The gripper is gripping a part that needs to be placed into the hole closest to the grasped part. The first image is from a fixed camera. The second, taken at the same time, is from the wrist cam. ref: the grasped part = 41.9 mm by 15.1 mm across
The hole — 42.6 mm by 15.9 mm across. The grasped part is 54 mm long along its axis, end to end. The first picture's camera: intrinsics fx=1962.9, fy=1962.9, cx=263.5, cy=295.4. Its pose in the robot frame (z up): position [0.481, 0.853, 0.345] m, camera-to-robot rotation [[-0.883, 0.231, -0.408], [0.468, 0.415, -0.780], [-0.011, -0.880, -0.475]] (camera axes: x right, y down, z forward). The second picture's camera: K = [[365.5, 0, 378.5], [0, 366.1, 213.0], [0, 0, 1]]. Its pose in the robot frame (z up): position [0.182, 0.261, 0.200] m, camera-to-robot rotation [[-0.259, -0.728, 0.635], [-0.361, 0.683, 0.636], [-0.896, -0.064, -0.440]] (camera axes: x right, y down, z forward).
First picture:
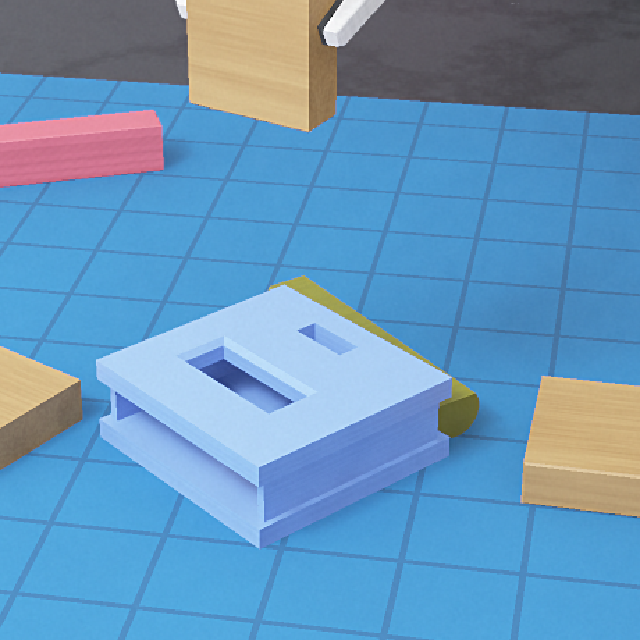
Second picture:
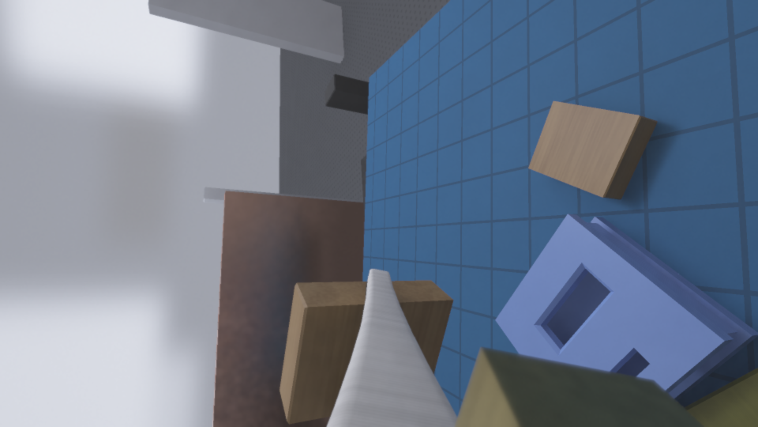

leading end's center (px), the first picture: (262, 110)
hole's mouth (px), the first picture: (245, 373)
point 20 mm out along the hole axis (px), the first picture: (244, 318)
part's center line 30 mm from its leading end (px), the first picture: (261, 14)
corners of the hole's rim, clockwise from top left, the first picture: (184, 356), (223, 340), (308, 391), (269, 409)
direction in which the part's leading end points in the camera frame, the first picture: [0.01, 0.88, 0.47]
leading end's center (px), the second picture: (430, 338)
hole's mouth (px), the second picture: (569, 310)
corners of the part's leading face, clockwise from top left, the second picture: (433, 282), (453, 300), (428, 394), (411, 370)
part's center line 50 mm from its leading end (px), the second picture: (303, 351)
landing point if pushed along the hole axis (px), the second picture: (579, 323)
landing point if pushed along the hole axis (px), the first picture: (265, 366)
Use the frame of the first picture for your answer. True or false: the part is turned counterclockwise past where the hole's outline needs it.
True
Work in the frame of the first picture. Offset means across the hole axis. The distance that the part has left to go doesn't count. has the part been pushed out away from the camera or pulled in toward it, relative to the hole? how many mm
pushed out away from the camera, 4.1 mm
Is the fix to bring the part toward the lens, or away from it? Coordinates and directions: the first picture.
Toward the lens, 4.1 mm.
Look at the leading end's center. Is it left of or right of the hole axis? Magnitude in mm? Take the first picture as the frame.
right, 6.3 mm
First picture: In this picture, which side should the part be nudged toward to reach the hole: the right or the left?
It should be nudged toward the left.
